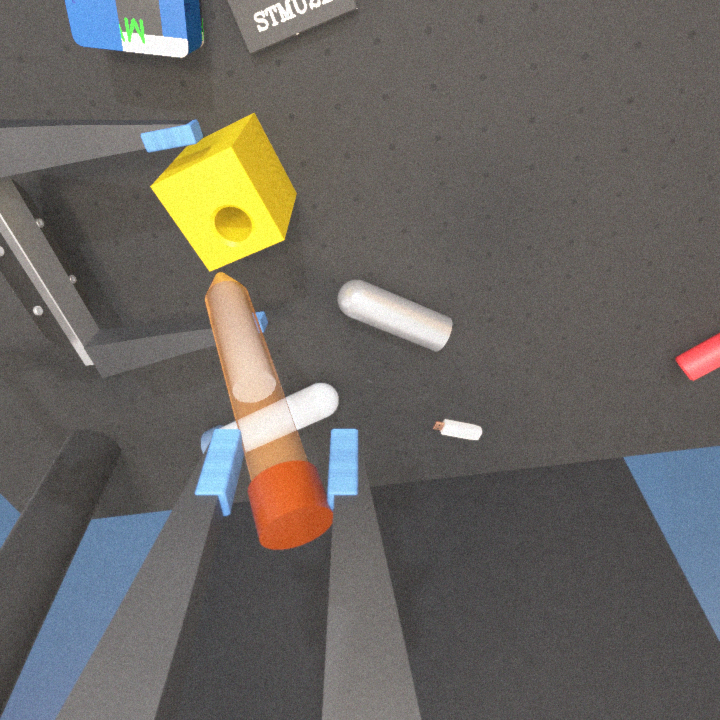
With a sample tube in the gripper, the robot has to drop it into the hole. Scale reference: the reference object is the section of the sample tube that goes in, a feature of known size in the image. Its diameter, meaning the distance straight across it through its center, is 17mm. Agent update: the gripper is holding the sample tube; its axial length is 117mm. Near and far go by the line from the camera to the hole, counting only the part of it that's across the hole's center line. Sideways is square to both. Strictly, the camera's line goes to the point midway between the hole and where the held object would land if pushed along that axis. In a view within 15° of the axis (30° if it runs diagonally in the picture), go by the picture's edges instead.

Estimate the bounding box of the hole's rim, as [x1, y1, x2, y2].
[213, 208, 251, 243]
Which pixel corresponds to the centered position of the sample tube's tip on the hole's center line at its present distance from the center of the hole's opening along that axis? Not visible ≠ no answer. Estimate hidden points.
(213, 266)
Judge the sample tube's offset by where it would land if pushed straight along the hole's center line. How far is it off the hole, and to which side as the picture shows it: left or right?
4 mm to the right
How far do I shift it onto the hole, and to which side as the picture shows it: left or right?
4 mm to the left
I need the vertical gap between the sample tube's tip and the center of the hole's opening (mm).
39
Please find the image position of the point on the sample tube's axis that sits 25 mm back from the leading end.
(231, 313)
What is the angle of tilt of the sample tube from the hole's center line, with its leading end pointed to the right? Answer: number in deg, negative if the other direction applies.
-22
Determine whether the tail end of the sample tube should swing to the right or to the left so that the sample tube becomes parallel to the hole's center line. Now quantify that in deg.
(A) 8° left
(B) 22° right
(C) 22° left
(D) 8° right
C
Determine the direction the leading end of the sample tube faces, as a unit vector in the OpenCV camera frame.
[-0.35, -0.68, 0.65]
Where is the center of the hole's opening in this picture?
(232, 226)
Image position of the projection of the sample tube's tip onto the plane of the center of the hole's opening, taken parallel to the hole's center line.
(238, 236)
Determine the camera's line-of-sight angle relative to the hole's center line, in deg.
27
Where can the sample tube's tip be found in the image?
(220, 276)
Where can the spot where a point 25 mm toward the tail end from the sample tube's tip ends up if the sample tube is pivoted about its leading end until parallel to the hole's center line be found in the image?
(206, 309)
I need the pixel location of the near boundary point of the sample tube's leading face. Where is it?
(222, 272)
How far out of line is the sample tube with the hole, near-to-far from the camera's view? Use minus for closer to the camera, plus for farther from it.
+3 mm
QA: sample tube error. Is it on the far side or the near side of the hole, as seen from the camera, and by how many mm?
Far side, 3 mm
